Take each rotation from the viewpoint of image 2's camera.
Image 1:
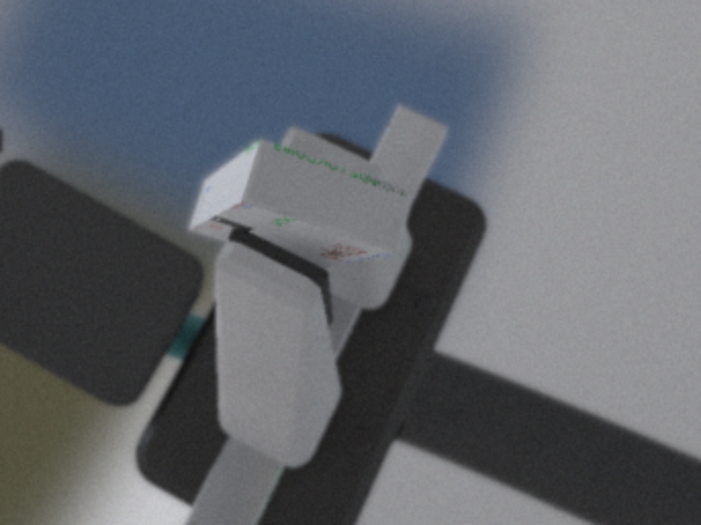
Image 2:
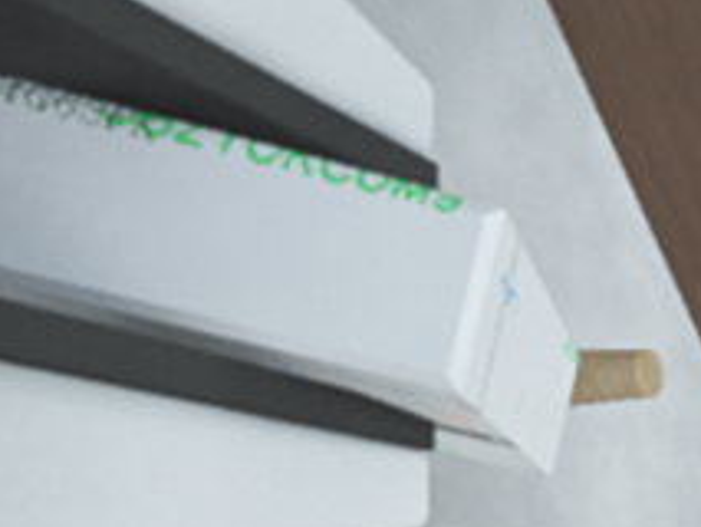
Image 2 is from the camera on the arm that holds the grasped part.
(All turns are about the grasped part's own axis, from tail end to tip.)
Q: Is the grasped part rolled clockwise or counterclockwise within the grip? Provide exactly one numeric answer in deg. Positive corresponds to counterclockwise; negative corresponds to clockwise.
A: -12.1
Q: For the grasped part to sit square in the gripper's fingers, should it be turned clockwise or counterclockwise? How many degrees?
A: Counterclockwise, 12.1 degrees
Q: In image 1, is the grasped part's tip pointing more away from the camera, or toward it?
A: Toward
